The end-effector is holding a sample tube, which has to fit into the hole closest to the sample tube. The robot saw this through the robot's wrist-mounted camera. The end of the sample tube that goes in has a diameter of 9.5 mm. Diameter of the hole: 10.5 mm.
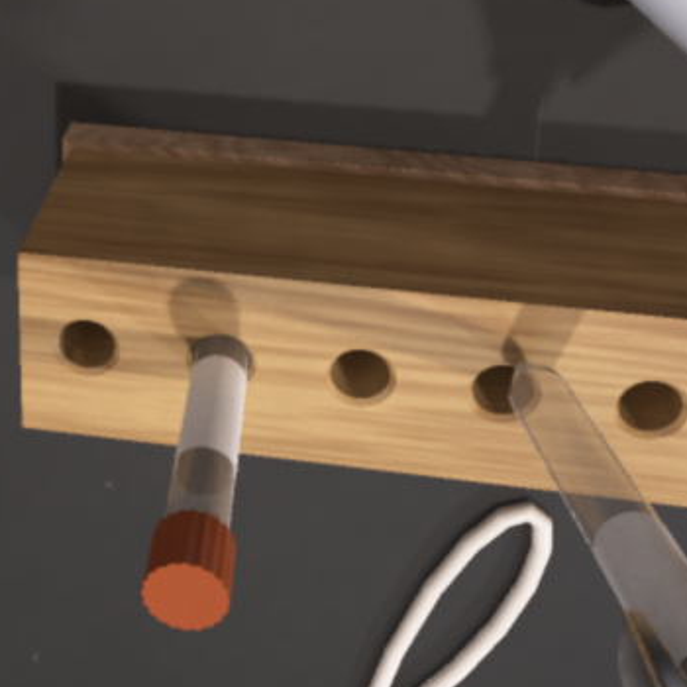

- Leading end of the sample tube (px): [522, 367]
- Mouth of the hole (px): [503, 393]
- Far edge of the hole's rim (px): [509, 417]
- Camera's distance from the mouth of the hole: 20.4 cm
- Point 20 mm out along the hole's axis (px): [522, 475]
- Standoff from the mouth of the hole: 0 mm
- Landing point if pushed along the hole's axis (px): [522, 366]
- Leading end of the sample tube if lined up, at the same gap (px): [503, 394]

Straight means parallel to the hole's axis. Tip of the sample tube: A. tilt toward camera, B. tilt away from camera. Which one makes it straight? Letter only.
A

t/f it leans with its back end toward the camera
true

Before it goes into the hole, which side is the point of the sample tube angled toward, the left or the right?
It's angled toward the left.

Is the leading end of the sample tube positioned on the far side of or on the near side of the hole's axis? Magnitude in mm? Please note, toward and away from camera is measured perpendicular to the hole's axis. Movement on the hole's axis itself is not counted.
5 mm to the near side

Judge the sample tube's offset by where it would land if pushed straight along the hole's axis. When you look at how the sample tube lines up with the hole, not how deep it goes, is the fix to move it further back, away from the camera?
Yes
